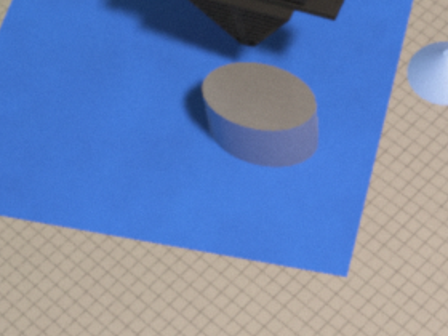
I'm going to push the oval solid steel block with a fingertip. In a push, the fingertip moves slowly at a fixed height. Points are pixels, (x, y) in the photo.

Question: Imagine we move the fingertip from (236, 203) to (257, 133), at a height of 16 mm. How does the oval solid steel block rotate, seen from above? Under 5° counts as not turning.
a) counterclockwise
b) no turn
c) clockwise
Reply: b
